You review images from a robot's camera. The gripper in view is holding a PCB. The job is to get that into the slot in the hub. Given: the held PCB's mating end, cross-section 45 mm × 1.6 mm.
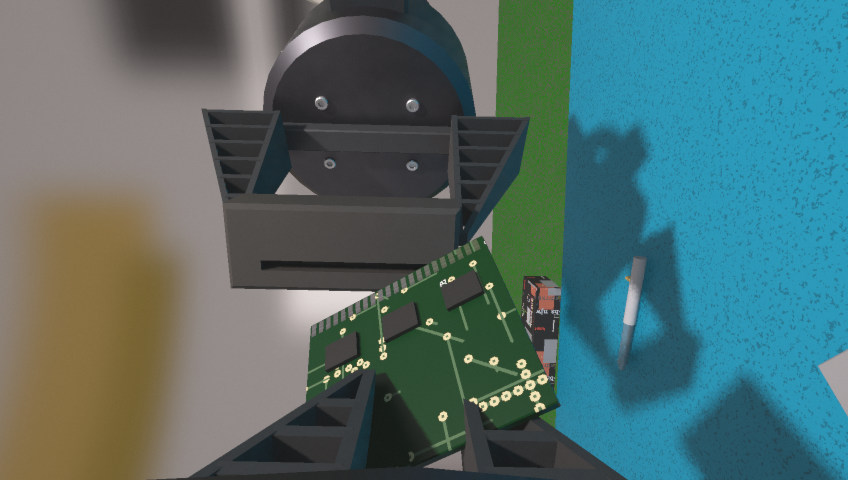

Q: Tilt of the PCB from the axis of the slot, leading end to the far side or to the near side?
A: near side

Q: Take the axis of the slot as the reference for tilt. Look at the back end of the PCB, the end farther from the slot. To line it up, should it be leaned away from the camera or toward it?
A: Toward it

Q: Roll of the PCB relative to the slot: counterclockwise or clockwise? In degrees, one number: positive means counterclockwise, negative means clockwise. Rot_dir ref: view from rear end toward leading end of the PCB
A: 31.8

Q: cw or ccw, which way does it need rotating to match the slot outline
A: cw

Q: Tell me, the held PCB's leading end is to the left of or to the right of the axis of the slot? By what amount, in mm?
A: right, 13 mm

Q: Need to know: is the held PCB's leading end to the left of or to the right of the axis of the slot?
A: right

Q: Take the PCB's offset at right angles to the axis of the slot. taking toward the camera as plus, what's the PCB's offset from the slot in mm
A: +7 mm

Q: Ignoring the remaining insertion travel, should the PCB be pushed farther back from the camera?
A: Yes.

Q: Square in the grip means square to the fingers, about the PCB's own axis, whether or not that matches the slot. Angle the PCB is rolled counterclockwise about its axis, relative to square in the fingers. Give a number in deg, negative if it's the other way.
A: 30.2
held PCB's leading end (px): (394, 284)
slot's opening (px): (346, 267)
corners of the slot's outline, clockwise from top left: (260, 260), (432, 264), (432, 274), (261, 270)
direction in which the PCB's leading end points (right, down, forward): [-0.15, -0.58, 0.80]
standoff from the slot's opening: 20 mm
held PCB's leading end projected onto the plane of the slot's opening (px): (399, 257)
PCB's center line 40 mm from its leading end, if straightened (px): (377, 387)
